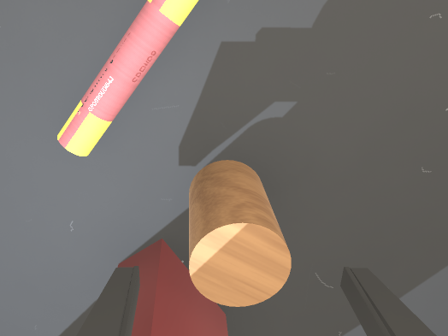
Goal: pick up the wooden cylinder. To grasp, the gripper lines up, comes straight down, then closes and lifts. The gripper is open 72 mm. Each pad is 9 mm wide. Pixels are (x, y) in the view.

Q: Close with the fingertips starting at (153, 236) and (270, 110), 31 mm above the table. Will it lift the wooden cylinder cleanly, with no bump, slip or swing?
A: No.
